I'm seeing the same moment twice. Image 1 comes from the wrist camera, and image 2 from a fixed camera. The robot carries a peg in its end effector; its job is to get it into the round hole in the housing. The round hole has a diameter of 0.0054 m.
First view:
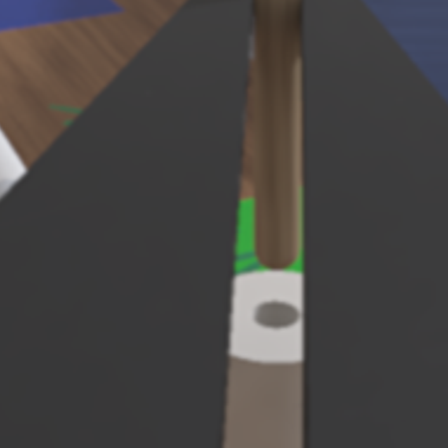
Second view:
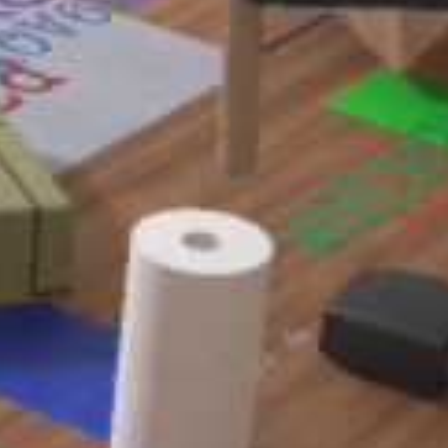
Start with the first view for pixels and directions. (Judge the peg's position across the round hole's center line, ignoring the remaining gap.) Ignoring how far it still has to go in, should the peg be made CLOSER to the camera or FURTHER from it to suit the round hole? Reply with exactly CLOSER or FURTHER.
FURTHER

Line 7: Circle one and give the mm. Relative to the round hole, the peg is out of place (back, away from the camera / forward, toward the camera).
Forward, toward the camera, 4.1 mm

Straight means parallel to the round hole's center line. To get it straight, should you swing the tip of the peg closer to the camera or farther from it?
farther
